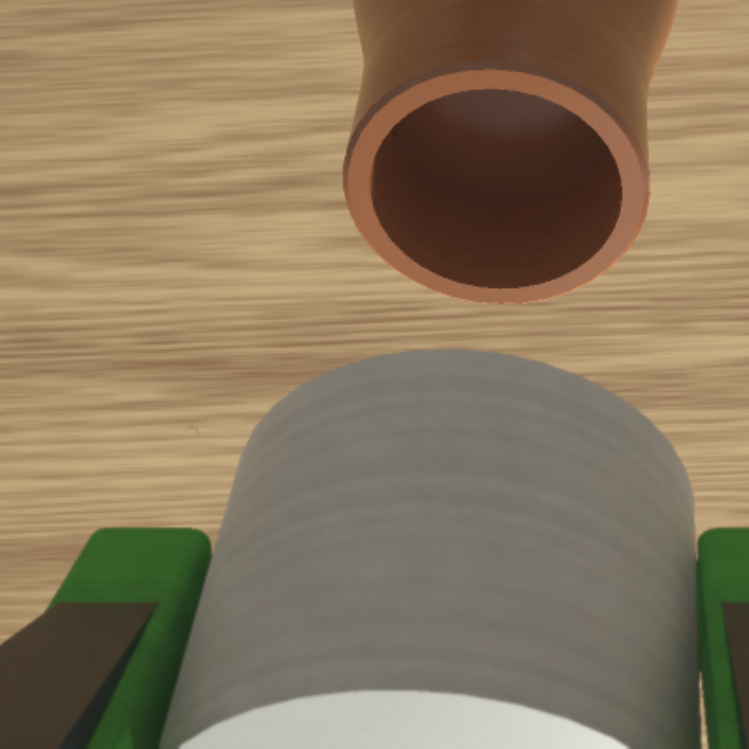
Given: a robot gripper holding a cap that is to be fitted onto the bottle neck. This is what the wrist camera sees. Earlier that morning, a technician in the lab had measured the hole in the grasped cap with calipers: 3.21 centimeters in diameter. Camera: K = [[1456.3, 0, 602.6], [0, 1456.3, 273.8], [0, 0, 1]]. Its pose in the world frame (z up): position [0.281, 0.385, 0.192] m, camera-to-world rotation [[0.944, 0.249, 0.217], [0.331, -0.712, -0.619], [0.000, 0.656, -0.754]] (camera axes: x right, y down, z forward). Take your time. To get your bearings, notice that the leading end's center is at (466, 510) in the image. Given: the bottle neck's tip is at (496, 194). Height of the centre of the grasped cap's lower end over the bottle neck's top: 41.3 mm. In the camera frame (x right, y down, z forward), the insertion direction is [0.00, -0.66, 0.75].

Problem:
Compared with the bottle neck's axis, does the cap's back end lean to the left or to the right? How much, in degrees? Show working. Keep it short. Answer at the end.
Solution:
Leading end at (466, 510)
10 mm back along its center line: (454, 617)
If it were straight, that would be at (457, 617)
The difference has a component of 3.1 px to the left
At about 13.82 px/mm, that's 3.1 / 13.82 = 0.2 mm
Its back end leans asin(0.2 / 10) = 1° that way, so its leading end points to the right
So: left, 1°
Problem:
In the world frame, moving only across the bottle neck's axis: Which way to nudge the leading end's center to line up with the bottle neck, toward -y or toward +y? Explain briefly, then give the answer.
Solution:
Move to the right ≈ 0.1 mm, along [0.98, 0.22, 0.00]
Move away from the viewer ≈ 1.0 mm, along [0.22, -0.98, 0.00]
y: 0.1 × 0.22 + 1.0 × -0.98 = -1.0 mm
So: -y
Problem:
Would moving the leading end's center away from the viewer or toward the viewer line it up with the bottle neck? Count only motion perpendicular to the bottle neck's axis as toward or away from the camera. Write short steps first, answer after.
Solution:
Leading end at (466, 510), bottle neck at (496, 194)
Gap along the axis ≈ 41.3 mm
Pushed straight on, it lands at (496, 186)
Its miss has a component of 8.0 px toward the viewer
Scale that way ≈ 7.95 px/mm
Offset = 8.0 / 7.95 = 1.0 mm
So: away
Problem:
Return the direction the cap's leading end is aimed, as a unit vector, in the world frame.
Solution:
[0.02, 0.01, -1.00]
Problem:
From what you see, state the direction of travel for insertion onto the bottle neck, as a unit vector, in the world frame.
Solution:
[0.00, 0.00, -1.00]
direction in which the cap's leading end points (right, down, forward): [0.02, -0.66, 0.75]
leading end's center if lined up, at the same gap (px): (467, 518)
